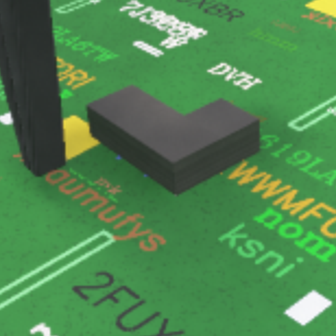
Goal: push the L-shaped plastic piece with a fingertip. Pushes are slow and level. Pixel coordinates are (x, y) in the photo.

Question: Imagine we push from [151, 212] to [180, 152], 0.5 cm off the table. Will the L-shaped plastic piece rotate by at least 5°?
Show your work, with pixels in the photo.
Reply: In the photo, it goes mostly up.
The center of mass is at [170, 136]. Projected to the push's height, it's at [171, 143].
The push's line passes right of the center of mass.
Pushing up, right of the center of mass, turns it counterclockwise.
Answer: Yes
